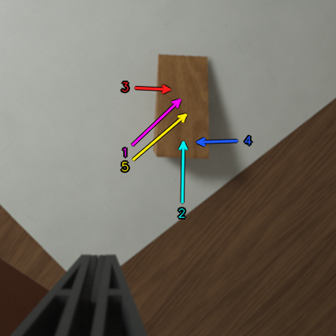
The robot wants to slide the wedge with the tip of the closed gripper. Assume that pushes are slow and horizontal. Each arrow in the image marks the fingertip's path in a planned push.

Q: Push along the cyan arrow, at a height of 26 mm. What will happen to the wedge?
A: It slides along with almost no turn.
